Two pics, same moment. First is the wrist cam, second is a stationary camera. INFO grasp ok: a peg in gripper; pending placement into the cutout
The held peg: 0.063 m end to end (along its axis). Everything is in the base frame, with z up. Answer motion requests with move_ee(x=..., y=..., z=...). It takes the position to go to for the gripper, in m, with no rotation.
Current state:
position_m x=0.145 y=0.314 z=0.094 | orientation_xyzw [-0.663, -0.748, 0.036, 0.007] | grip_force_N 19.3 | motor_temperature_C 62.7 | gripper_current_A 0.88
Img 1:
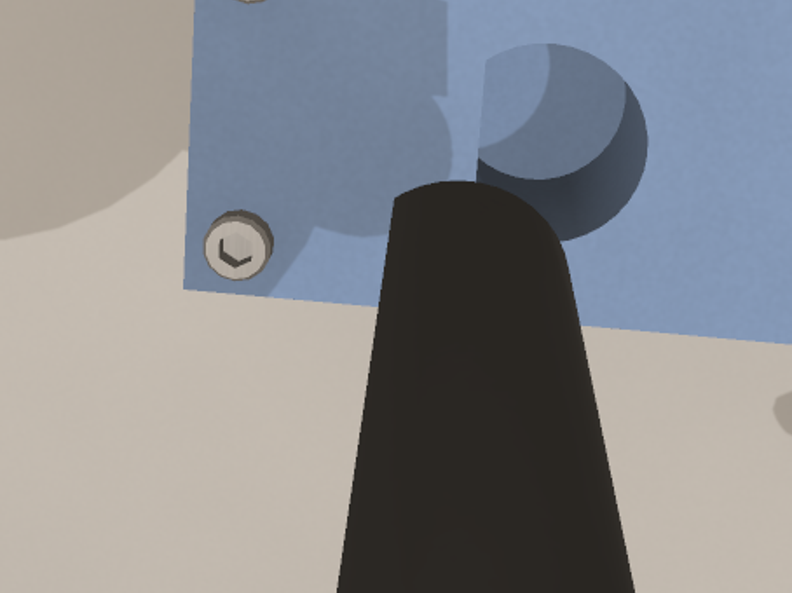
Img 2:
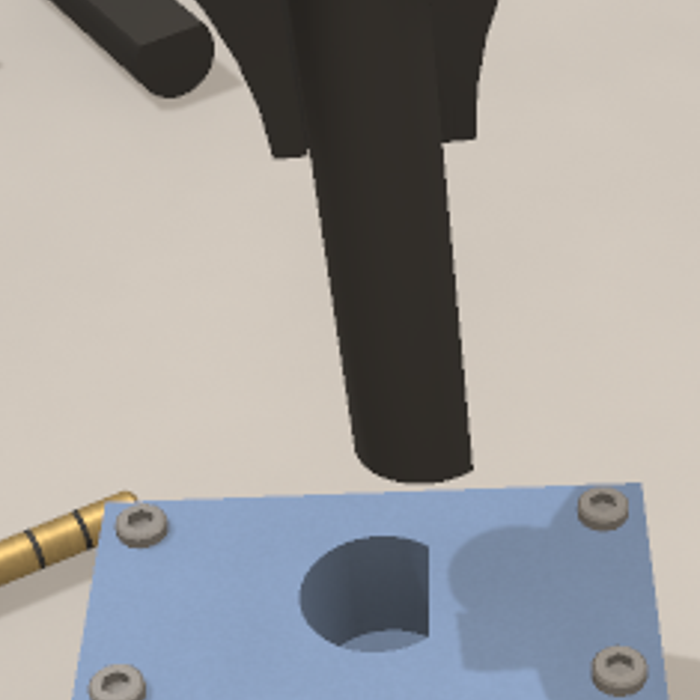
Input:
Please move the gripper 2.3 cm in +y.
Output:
move_ee(x=0.145, y=0.337, z=0.094)
